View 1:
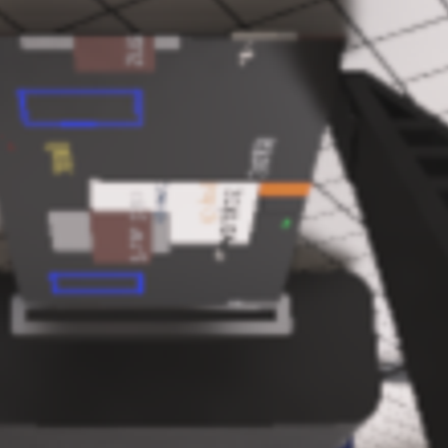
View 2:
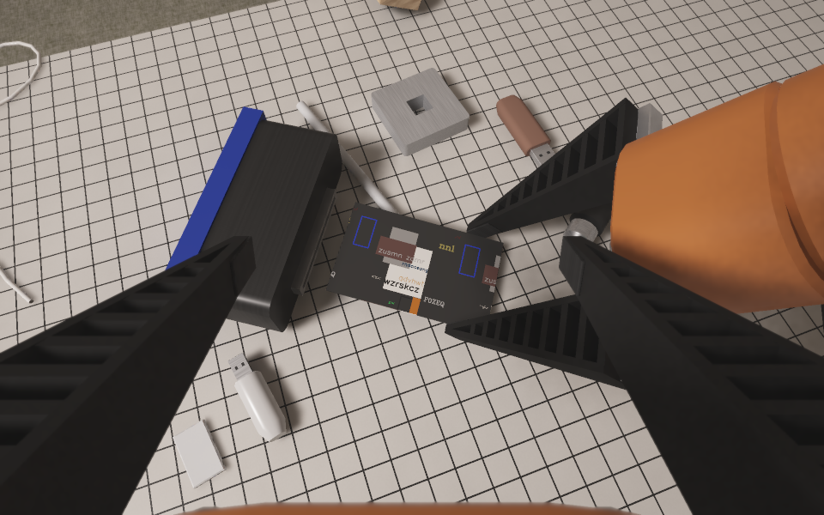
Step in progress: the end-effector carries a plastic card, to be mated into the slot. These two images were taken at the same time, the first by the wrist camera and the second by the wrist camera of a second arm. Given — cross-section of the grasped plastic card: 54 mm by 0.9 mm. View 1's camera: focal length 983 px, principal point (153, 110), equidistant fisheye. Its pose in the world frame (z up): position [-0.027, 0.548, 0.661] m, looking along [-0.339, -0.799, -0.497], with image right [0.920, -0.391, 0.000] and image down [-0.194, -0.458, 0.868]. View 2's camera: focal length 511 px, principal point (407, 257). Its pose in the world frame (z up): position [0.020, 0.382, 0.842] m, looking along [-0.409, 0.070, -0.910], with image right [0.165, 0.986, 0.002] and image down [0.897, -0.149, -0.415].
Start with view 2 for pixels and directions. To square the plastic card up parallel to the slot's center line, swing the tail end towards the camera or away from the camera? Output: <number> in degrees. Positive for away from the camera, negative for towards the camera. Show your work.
If it were straight, the plastic card would be seen about 77° from end-on
It's seen about 83° from end-on
Its tail end leans 83 - 77 = 6° away from the camera, so its leading end points towards the camera
Answer: -6
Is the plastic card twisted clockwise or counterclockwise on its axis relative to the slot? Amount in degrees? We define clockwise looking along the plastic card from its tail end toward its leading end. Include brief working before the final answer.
Across its leading end, its midline runs from (326, 287) to (354, 204)
Matched to the slot, that would run from (326, 287) to (354, 204)
So it's rolled about 0°
Answer: 0 degrees
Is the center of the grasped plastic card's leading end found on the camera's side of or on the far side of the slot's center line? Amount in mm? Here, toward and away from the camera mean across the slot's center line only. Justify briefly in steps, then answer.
View 2: leading end at (341, 244), slot at (319, 240)
View 1: leading end at (150, 303), slot at (151, 315)
Let g be the gap along the axis, d the offset away from view 2's camera, and s the offset downward in view 2
s ≈ -0.5 mm
In view 2 it looks 11.5 mm out along the axis: 0.96 g + 0.27 d = 11.5
In view 1 it looks 2.6 mm out along the axis: 0.31 g + 0.87 d + 0.38 s = 2.6
Solving: g = 12.3 mm, d = -1.2 mm
Answer: camera's side, 1.2 mm
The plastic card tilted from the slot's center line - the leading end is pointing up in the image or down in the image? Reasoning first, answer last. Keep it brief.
Leading end at (341, 244)
50 mm back along its center line: (430, 269)
If it were straight, that would be at (431, 264)
The difference has a component of 4.7 px down in the image
At about 1.88 px/mm, that's 4.7 / 1.88 = 2.5 mm
Its tail end leans asin(2.5 / 50) = 3° that way, so its leading end points up in the image
Answer: up
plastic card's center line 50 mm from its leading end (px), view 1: (152, 175)
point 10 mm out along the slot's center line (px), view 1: (151, 301)
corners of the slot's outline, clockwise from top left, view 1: (25, 308), (276, 308), (277, 321), (24, 320)
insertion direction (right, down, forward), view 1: [0.00, 0.50, 0.87]
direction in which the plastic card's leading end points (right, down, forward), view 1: [-0.01, 0.59, 0.81]
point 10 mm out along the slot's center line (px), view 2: (337, 244)
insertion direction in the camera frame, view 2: [-0.97, -0.22, 0.10]
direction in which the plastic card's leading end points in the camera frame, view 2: [-0.96, -0.27, 0.00]
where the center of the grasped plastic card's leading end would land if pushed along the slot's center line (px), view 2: (319, 239)
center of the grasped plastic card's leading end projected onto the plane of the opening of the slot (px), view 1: (150, 320)
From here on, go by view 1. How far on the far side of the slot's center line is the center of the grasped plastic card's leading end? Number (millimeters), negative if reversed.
-1.2
